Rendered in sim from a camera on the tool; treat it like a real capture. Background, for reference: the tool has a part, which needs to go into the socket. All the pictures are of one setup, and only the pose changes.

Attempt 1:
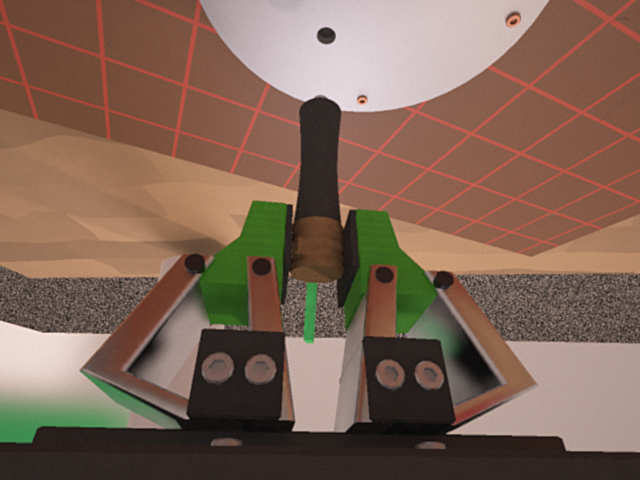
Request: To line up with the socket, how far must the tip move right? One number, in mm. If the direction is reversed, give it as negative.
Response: 1
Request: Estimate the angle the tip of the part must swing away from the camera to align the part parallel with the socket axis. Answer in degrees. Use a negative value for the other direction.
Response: 0
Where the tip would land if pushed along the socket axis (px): (324, 43)

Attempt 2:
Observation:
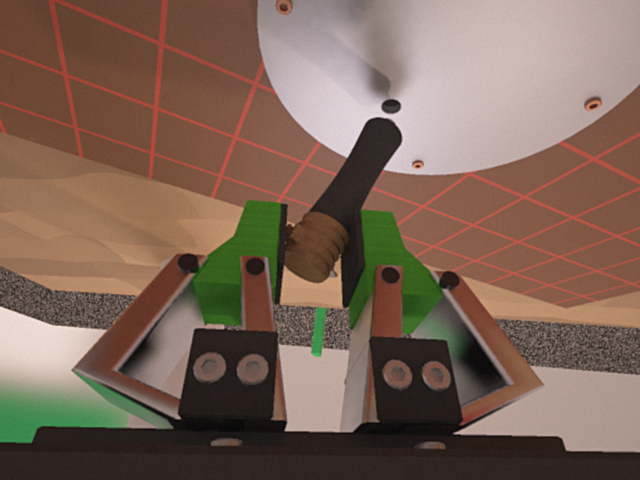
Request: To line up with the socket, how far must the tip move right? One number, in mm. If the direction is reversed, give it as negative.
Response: 1
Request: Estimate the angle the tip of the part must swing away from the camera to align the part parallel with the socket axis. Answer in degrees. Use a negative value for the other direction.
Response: -8
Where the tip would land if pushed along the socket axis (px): (389, 109)

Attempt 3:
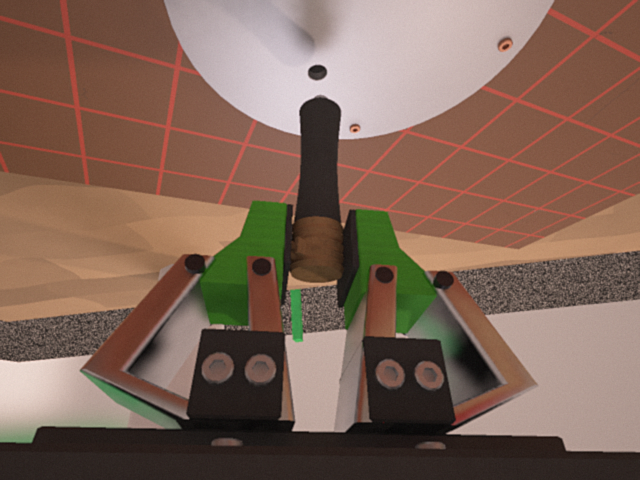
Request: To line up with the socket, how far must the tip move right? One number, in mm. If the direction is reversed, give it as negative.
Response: 0
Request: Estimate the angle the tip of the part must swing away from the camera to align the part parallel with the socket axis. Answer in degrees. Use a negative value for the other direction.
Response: -1
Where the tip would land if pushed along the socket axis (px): (318, 73)

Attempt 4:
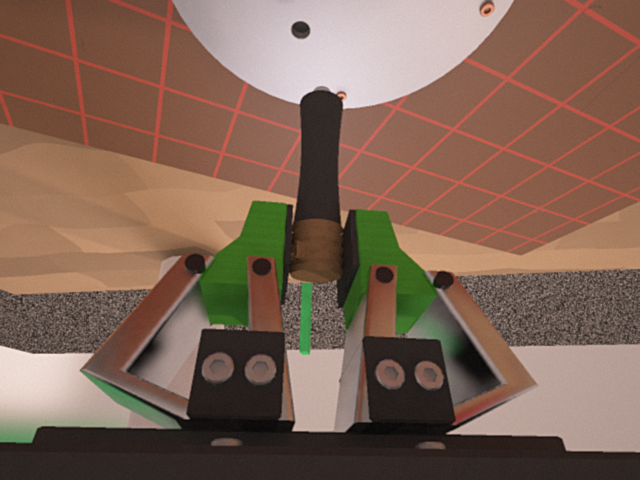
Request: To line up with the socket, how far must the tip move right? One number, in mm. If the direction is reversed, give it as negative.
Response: -9
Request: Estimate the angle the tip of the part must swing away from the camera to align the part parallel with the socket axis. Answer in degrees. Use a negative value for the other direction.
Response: 7
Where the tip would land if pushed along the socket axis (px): (323, 34)

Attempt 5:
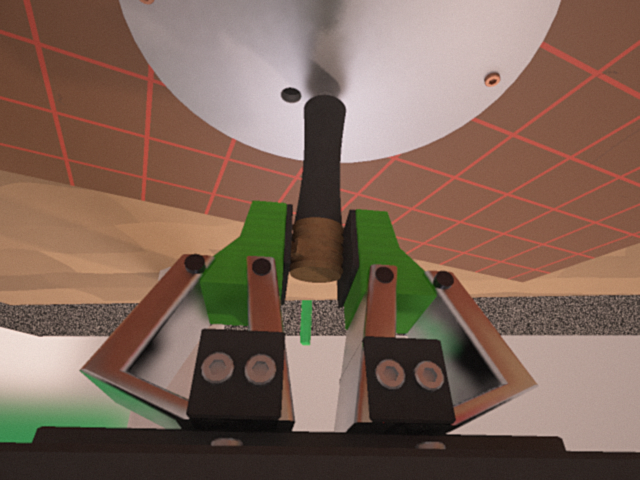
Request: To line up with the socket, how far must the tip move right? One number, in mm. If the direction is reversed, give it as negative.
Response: -12
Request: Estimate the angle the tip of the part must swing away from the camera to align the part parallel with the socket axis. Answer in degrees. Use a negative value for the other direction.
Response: 1
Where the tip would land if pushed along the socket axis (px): (325, 97)

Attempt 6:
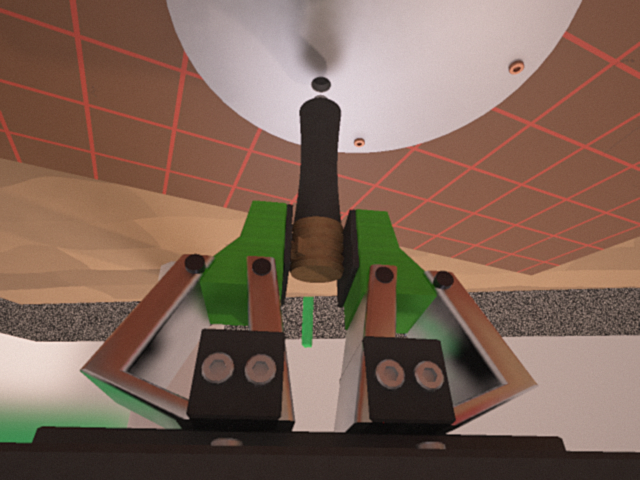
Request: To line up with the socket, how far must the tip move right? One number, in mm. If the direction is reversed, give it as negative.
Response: 0
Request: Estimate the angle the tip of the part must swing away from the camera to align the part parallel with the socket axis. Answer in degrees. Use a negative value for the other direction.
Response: 0
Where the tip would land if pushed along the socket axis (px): (321, 84)

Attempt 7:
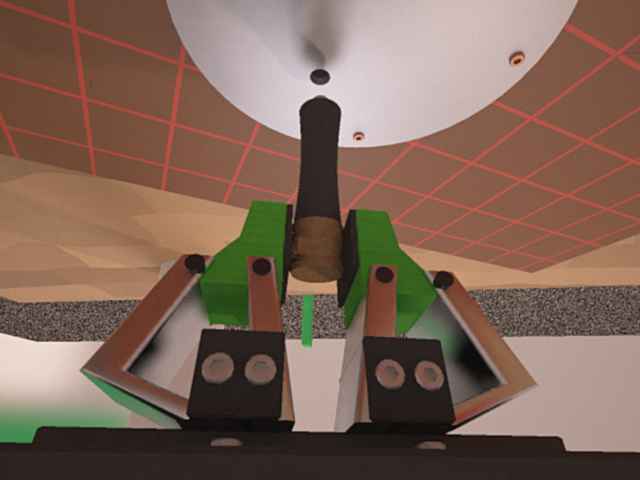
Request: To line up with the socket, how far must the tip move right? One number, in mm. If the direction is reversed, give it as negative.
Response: 0
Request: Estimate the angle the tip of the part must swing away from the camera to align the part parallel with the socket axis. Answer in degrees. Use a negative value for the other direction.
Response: 0
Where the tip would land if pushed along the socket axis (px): (321, 81)

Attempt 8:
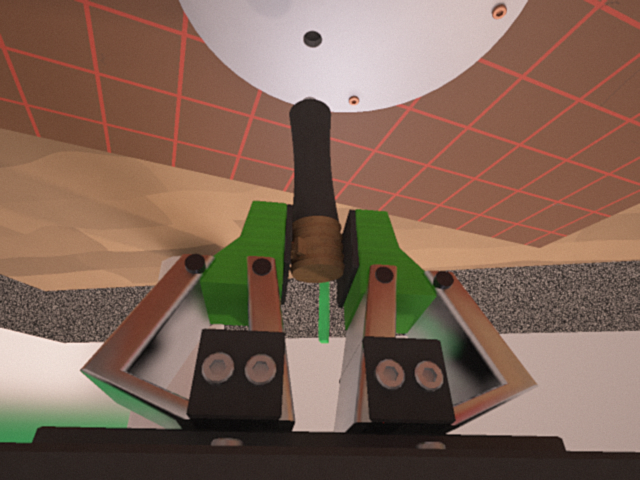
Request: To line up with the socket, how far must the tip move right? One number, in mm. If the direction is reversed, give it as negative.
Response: 0
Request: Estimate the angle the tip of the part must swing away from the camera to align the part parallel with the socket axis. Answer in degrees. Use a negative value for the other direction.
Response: -1
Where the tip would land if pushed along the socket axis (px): (311, 46)
